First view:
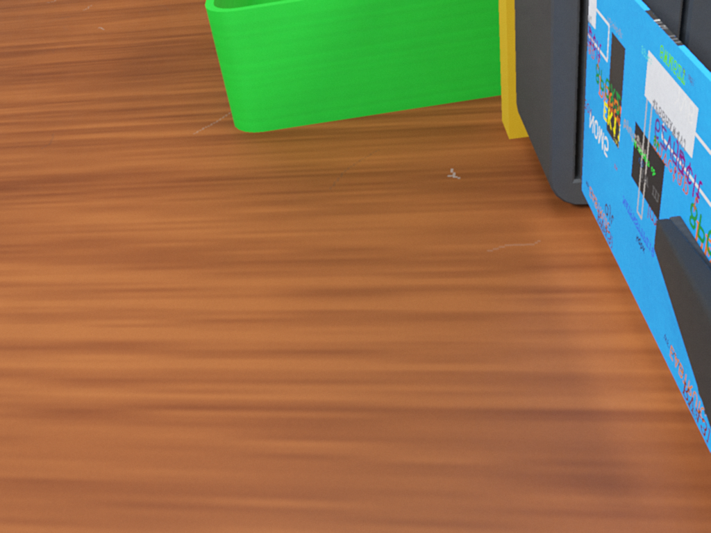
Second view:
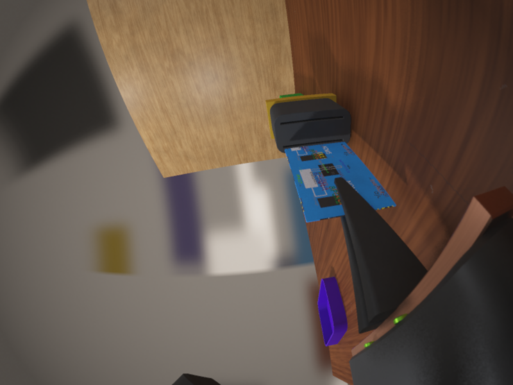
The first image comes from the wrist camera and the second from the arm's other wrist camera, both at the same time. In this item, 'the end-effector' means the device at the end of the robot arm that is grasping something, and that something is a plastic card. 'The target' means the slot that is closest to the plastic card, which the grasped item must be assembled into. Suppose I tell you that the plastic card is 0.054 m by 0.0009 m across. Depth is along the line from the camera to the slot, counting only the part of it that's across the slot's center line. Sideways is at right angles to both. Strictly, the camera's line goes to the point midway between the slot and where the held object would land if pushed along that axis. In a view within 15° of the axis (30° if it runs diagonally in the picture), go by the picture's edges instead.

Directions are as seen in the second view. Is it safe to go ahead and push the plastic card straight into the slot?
Yes. It's lined up and straight, so push it straight in.
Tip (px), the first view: (587, 82)
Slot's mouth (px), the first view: (581, 73)
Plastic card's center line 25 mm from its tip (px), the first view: (622, 136)
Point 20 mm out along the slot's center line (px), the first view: (606, 113)
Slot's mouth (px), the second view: (314, 143)
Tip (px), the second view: (315, 145)
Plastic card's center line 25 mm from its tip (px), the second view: (324, 159)
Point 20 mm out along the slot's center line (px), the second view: (320, 153)
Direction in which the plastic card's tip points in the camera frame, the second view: [-0.02, -0.60, 0.80]
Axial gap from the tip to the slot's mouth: 5.1 mm
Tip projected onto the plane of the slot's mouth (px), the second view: (314, 143)
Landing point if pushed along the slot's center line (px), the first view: (581, 72)
